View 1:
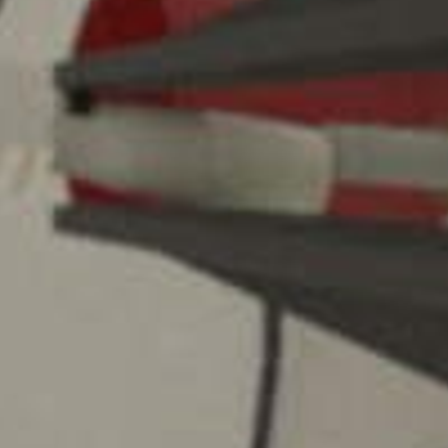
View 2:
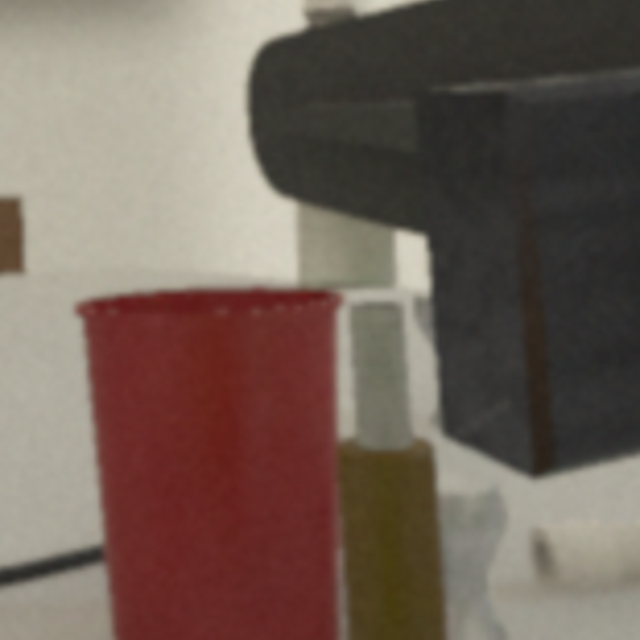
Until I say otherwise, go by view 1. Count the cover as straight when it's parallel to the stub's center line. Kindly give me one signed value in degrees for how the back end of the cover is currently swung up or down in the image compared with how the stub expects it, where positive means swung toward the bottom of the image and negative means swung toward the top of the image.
-7°

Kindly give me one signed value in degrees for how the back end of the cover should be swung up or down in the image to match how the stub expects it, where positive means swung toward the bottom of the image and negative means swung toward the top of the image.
+7°

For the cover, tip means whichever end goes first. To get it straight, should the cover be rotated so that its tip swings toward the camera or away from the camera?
Away from the camera

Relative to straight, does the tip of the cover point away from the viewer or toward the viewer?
toward

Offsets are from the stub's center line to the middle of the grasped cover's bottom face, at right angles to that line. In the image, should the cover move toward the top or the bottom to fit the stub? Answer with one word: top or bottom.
top

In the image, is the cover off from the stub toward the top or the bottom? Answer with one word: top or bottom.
bottom
